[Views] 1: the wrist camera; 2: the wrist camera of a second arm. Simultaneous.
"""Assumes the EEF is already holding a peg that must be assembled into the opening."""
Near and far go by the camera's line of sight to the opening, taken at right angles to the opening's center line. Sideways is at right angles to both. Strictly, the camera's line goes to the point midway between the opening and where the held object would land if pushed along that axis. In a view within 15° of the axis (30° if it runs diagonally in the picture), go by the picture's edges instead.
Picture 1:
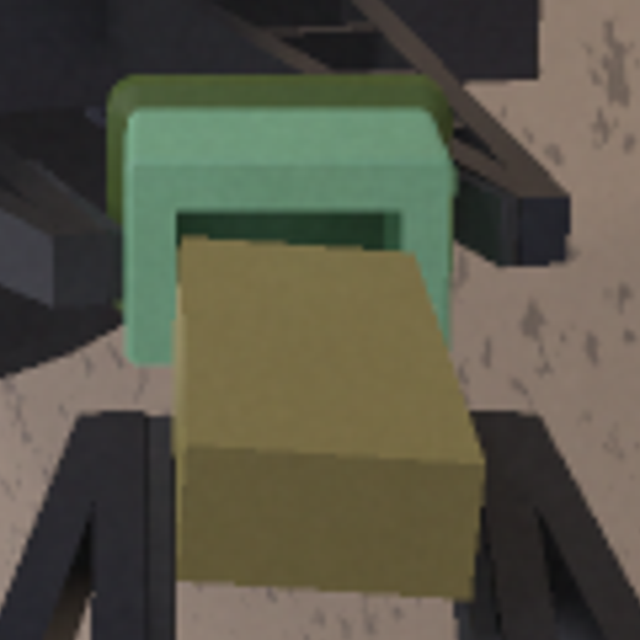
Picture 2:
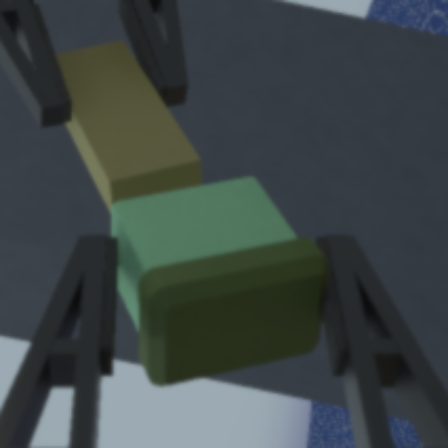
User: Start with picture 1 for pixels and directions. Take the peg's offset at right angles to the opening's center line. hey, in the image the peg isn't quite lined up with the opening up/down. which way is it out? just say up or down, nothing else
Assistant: up
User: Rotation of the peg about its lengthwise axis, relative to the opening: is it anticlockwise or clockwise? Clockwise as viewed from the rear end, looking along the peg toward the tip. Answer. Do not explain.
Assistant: Clockwise
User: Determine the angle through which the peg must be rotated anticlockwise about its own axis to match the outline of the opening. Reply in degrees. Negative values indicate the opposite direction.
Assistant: 4
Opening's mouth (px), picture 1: (289, 264)
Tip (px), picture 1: (293, 299)
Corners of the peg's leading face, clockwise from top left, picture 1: (180, 236), (414, 252), (403, 362), (172, 346)
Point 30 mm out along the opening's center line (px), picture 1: (310, 394)
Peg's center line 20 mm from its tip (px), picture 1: (308, 391)
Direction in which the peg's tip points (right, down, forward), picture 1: [-0.02, -0.34, 0.94]
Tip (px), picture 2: (157, 189)
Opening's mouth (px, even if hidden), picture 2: (183, 228)
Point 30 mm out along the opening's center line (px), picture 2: (124, 127)
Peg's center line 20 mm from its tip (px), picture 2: (120, 126)
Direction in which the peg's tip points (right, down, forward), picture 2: [0.31, 0.59, -0.74]
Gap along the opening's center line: 11.8 mm
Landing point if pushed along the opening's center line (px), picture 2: (181, 232)
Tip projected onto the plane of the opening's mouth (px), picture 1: (285, 254)
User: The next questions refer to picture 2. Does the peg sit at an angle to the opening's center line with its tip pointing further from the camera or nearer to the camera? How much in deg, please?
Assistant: 0 deg
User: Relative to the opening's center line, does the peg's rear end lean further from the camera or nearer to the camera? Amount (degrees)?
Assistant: 0 deg
